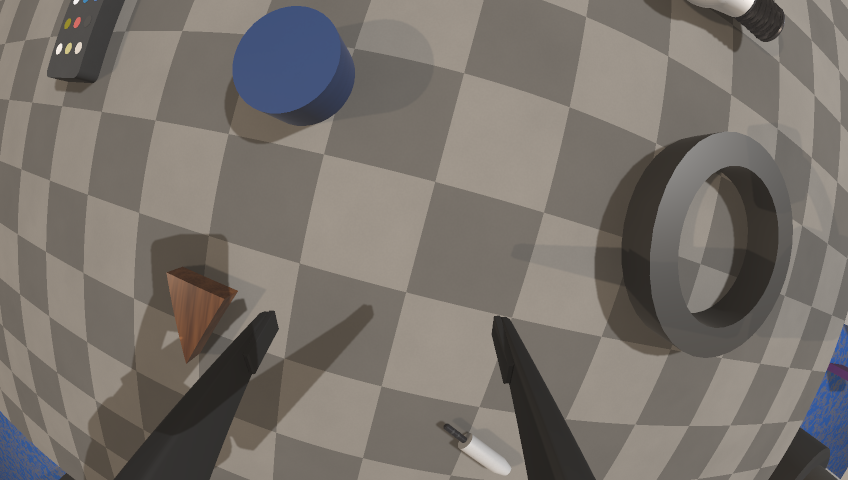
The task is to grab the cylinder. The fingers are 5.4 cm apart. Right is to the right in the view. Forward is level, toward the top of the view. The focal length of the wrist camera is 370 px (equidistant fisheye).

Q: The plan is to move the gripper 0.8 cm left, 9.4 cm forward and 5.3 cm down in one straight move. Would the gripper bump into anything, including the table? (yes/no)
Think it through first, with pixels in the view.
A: Path of the gripper's tip: [381, 324] to [376, 32]
Height above the table: 6.6 cm to 1.3 cm
After 7.6 cm, a finger hits the cylinder at [297, 101].
Answer: yes

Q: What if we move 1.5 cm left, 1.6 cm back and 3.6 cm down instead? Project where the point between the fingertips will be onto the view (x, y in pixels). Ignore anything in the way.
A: [351, 330]
